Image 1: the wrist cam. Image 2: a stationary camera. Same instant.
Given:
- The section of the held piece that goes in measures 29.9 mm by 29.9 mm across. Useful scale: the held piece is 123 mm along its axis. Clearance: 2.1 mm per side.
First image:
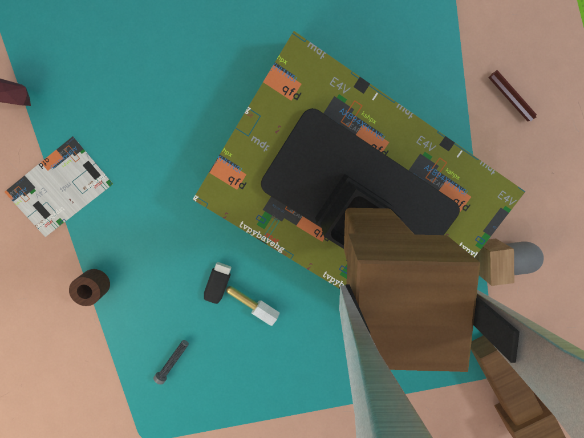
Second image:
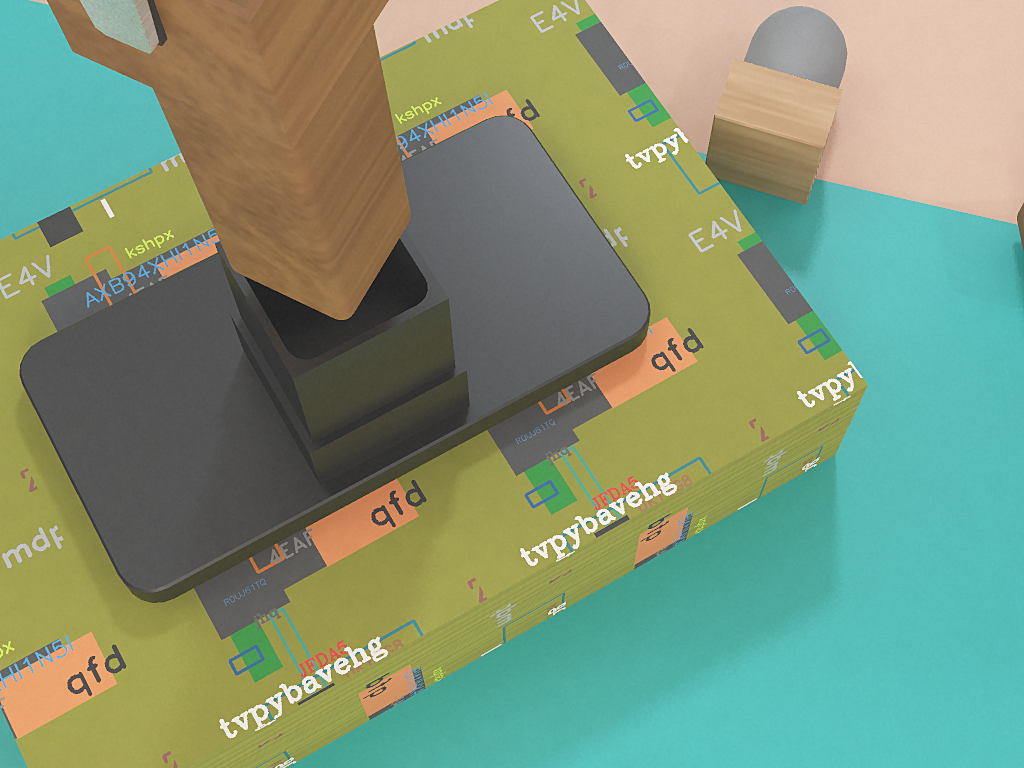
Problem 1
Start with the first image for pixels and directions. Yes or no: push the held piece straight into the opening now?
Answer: No. Tilt the held piece's rear end 2° right, pivoting on its tip. Turn it 32° clockwise, as seen from its rear end. Then slide it straight in.

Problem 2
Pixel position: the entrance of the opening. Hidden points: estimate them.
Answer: (363, 228)

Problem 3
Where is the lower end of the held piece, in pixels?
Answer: (367, 230)

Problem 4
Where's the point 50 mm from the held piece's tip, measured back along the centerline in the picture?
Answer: (380, 254)

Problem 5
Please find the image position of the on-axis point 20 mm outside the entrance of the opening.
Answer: (368, 236)

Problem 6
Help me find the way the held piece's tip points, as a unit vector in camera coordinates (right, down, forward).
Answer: [0.03, -0.22, 0.98]

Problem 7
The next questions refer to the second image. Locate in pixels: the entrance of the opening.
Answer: (330, 270)

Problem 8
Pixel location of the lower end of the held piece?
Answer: (321, 240)

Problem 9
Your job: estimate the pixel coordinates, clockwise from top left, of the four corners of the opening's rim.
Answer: (227, 246), (362, 179), (435, 295), (297, 367)

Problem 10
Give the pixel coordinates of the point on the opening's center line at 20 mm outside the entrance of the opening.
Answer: (320, 225)

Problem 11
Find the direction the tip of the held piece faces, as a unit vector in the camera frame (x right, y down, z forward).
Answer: [0.04, 0.38, 0.93]

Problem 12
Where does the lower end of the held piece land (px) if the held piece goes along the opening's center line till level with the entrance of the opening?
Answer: (327, 265)

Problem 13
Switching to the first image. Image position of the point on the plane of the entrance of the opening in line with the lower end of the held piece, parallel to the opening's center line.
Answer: (364, 226)

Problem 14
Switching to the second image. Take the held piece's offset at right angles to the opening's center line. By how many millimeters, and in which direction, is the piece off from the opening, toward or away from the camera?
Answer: 1.5 mm away from the camera

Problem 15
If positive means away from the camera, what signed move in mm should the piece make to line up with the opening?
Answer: -1.5 mm

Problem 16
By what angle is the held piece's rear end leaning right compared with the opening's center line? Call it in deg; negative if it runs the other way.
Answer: -2
